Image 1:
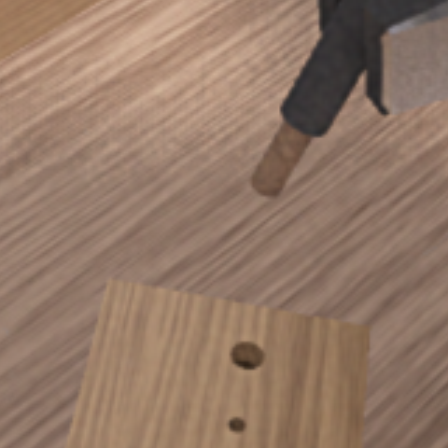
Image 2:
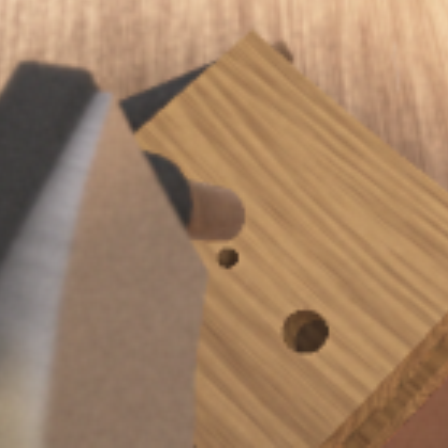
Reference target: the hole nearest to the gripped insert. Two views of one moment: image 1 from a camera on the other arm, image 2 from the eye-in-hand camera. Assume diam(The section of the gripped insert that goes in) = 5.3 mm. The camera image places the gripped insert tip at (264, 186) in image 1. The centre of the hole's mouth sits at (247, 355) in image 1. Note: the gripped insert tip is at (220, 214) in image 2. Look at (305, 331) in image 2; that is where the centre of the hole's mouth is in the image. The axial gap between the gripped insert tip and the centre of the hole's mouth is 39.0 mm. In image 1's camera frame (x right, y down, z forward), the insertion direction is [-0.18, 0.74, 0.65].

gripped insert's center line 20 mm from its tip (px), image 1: (321, 90)
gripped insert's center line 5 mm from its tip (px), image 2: (196, 210)
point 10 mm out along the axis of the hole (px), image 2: (279, 310)
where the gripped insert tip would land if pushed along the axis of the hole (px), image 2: (335, 324)
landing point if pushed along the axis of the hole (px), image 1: (229, 342)
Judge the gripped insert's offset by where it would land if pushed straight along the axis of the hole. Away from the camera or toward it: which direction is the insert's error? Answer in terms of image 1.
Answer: Away from the camera.
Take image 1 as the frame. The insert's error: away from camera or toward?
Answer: Away from the camera.
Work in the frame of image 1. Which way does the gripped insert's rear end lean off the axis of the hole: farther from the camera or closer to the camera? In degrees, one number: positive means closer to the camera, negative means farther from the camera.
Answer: -11
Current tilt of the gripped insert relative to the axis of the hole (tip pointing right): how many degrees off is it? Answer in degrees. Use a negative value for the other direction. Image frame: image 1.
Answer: -15
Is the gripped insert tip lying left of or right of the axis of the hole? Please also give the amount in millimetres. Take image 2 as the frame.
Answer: 3.7 mm right
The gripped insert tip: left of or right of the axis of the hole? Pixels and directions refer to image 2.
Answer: right
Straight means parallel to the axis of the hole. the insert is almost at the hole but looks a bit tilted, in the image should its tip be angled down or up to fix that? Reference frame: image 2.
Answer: its tip should be angled down.
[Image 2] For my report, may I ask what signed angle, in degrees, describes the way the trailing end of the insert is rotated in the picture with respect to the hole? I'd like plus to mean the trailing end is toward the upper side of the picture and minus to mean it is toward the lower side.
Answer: -18°
